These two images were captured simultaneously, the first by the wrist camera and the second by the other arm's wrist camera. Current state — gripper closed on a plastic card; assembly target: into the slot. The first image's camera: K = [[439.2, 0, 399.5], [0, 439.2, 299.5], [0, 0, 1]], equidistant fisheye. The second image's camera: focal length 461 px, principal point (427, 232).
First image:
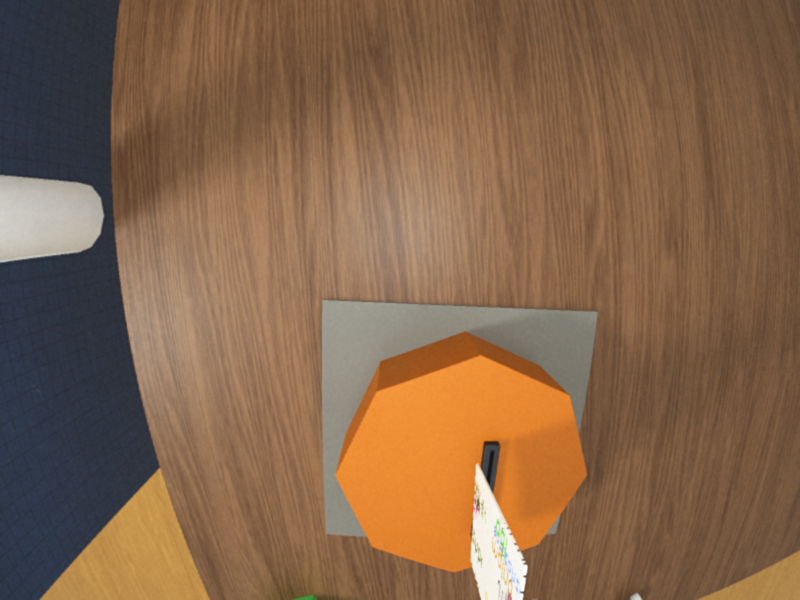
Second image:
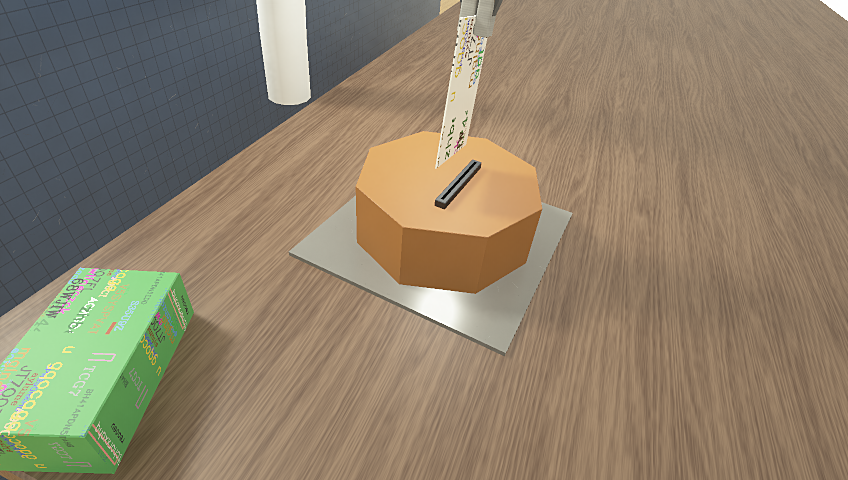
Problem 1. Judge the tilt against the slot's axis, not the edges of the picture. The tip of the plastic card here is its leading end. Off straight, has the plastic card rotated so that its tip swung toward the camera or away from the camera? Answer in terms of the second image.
Toward the camera
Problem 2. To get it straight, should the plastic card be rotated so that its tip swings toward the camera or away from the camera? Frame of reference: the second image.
Away from the camera
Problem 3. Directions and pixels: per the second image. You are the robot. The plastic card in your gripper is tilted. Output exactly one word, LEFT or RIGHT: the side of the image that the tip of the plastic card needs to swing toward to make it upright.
RIGHT
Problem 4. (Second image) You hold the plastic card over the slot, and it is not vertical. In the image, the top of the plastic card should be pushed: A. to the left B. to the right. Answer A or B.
A
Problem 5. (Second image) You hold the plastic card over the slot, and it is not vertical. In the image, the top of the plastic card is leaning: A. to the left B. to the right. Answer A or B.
B
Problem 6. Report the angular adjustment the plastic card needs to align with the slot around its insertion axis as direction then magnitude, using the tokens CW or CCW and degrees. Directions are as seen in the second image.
CW 3
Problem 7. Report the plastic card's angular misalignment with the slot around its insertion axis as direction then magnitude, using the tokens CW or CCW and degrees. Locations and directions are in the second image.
CCW 3
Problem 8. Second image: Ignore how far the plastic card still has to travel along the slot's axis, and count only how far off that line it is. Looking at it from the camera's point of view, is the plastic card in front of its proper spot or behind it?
behind
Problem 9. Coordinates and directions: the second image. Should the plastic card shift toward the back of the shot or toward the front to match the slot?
Toward the front
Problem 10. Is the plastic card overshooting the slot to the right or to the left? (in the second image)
left
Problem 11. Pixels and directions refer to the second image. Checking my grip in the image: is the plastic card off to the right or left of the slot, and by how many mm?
Left, 8 mm
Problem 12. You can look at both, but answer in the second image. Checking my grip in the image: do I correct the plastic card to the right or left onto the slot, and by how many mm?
Right, 8 mm
